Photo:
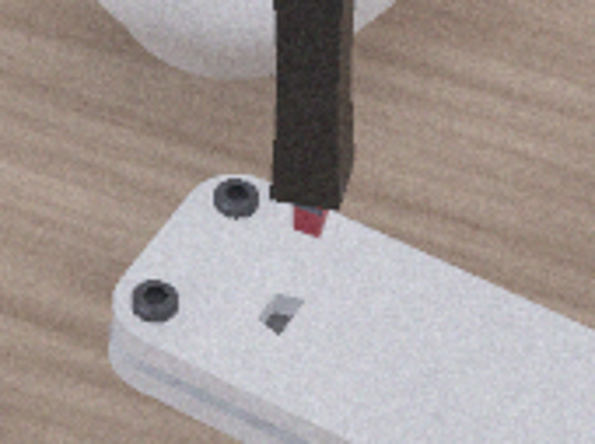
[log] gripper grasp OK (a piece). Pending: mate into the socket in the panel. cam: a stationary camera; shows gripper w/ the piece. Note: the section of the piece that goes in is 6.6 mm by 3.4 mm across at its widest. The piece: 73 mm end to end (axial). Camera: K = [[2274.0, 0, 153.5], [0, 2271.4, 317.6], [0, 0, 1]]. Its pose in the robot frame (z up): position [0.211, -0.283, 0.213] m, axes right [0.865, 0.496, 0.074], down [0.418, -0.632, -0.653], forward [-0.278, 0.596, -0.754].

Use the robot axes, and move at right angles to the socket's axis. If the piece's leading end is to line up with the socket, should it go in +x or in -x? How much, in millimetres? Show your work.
Move right ≈ -1.7 mm, along [0.94, 0.34, 0.00]
Move away from the camera ≈ 5.0 mm, along [-0.34, 0.94, 0.00]
x: -1.7 × 0.94 + 5.0 × -0.34 = -3.3 mm
Answer: -x, 3.3 mm
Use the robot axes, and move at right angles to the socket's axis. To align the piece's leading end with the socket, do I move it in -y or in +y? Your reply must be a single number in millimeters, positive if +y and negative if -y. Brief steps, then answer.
Move right ≈ -1.7 mm, along [0.94, 0.34, 0.00]
Move away from the camera ≈ 5.0 mm, along [-0.34, 0.94, 0.00]
y: -1.7 × 0.34 + 5.0 × 0.94 = 4.1 mm
Answer: 4.1
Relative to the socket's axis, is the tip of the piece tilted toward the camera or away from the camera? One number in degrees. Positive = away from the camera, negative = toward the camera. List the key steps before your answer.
If it were straight, the piece would be seen about 44° from end-on
It's seen about 46° from end-on
Its rear end leans 46 - 44 = 2° away from the camera, so its tip points toward the camera
Answer: -2
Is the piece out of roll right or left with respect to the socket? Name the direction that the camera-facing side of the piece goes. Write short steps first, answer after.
Across its tip, its midline runs from (296, 215) to (326, 220)
Matched to the socket, that would run from (298, 213) to (325, 222)
So it's rolled about 15° right
Answer: Right
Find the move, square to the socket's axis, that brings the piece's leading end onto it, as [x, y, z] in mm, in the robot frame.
[-3.4, 4.1, 0.0]
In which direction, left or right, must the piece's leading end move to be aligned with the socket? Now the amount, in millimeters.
Left, 1.7 mm
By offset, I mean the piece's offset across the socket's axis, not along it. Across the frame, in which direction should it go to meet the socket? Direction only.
left
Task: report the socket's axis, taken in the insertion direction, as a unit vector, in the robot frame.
[0.00, 0.00, -1.00]
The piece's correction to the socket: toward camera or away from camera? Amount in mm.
Away from camera, 5.0 mm.
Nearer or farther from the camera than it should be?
nearer
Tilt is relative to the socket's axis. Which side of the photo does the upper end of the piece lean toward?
The left.
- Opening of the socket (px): (279, 311)
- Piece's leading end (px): (311, 217)
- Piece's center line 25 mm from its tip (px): (314, 43)
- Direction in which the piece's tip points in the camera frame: [0.04, 0.69, 0.72]
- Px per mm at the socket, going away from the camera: 6.2
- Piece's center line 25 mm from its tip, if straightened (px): (342, 50)
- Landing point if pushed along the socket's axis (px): (288, 345)
